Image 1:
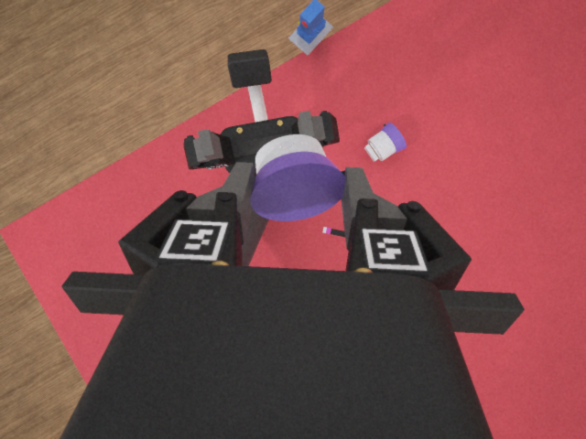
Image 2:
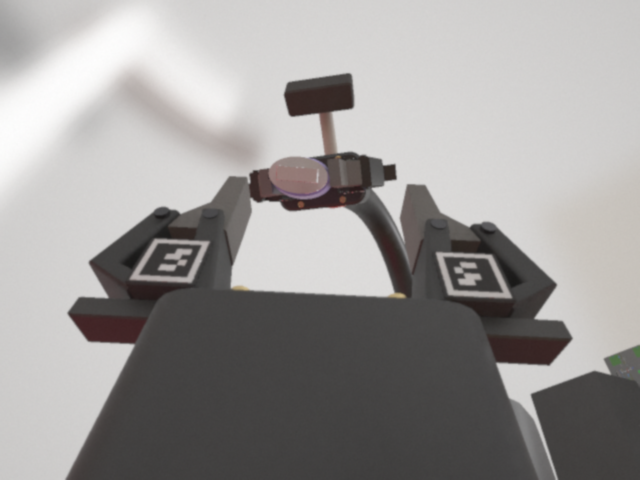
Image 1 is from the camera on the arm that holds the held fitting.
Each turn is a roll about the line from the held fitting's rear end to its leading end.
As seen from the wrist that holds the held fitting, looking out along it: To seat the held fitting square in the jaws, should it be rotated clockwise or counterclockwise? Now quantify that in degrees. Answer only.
12 deg clockwise
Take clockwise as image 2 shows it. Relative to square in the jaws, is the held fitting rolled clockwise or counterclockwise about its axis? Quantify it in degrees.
12 deg clockwise
